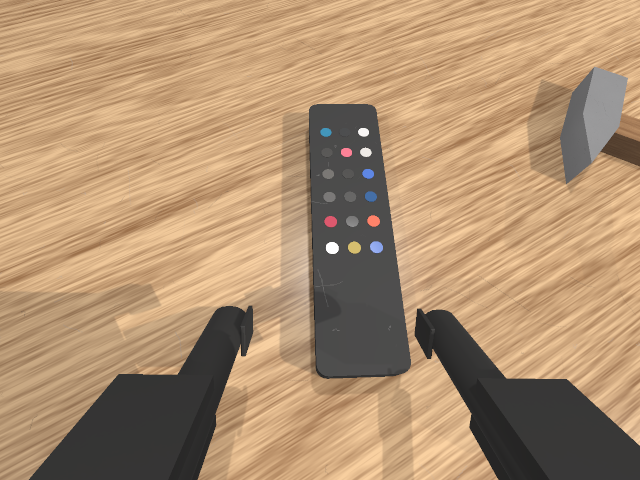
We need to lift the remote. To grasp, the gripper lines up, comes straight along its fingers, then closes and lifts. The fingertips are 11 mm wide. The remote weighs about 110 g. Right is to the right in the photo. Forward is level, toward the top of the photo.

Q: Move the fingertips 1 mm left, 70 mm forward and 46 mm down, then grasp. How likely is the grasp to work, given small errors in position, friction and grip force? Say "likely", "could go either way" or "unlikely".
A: unlikely

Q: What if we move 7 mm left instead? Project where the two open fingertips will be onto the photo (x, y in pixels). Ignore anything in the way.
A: [235, 318] and [398, 321]

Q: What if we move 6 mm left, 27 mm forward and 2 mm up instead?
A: [242, 250] and [393, 253]
